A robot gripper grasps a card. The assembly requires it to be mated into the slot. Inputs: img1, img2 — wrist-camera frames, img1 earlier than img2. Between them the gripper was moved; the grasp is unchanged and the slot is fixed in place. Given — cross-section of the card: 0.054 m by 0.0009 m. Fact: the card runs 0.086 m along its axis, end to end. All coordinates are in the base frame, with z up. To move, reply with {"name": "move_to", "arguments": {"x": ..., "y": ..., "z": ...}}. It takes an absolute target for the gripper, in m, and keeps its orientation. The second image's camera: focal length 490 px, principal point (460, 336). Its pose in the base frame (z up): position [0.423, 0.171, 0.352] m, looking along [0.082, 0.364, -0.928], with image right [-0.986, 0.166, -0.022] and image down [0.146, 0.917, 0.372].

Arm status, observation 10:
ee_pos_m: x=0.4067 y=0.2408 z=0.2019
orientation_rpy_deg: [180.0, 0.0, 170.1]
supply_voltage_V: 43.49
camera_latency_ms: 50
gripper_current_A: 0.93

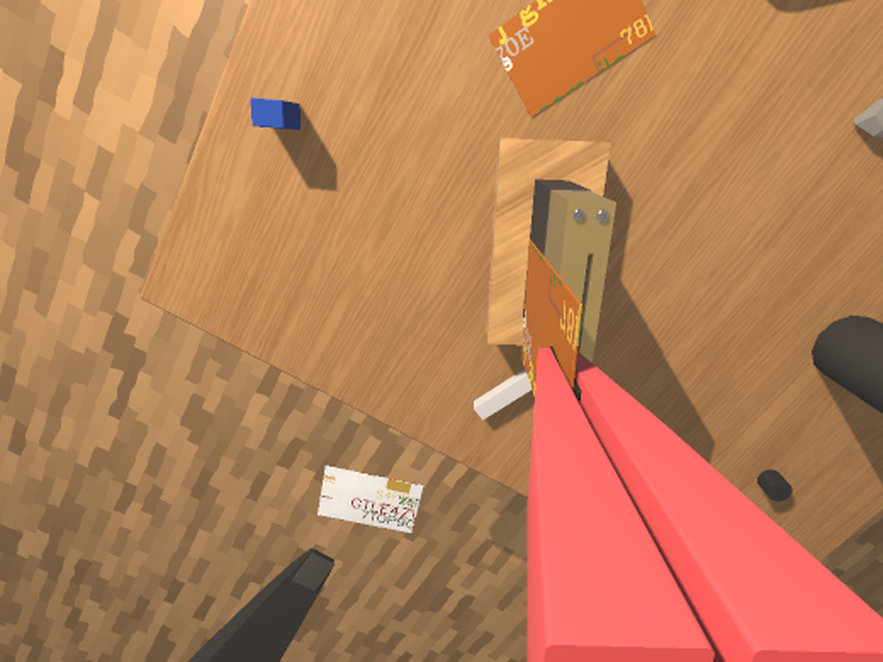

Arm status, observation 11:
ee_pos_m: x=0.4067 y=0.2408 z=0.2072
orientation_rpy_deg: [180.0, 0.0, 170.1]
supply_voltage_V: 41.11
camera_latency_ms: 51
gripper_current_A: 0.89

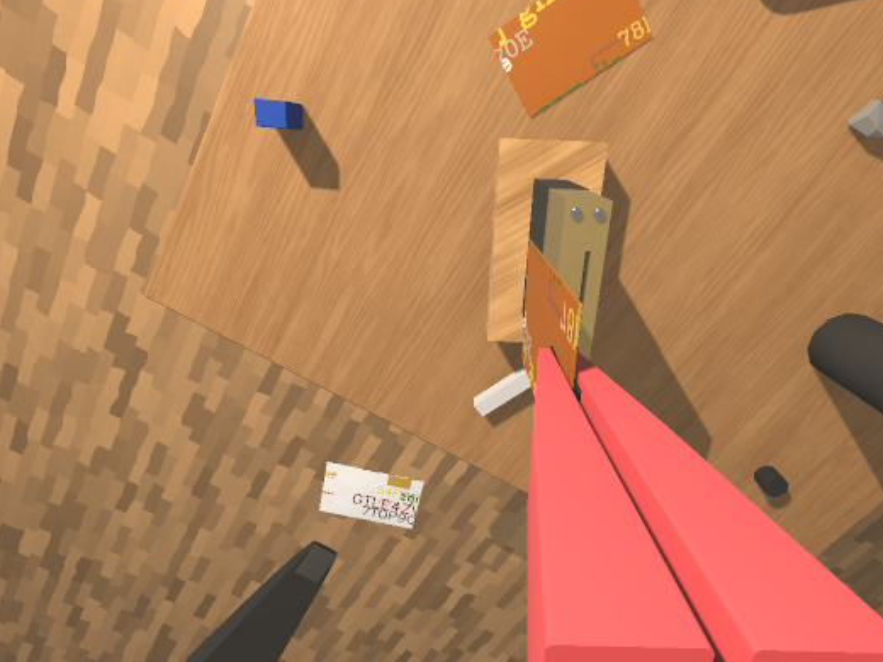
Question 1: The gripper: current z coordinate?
0.2072
